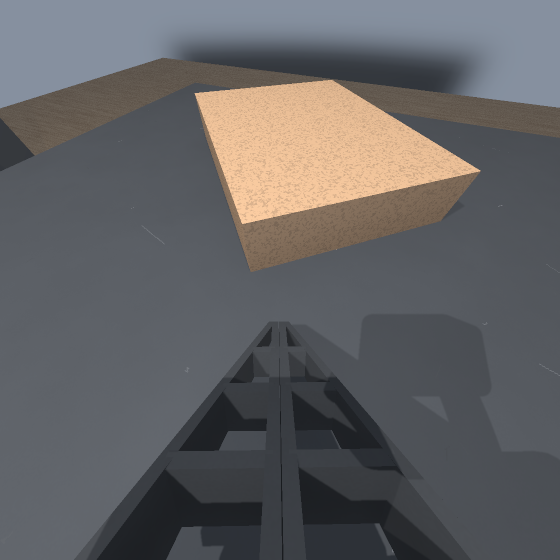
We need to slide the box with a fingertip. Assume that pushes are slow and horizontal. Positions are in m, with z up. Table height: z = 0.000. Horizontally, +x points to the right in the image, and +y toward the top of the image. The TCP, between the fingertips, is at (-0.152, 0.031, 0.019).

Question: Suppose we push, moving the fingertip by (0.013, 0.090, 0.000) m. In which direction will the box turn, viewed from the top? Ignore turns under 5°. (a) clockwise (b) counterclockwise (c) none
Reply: c

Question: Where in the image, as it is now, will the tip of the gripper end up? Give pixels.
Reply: (297, 210)

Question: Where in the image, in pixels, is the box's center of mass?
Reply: (302, 149)
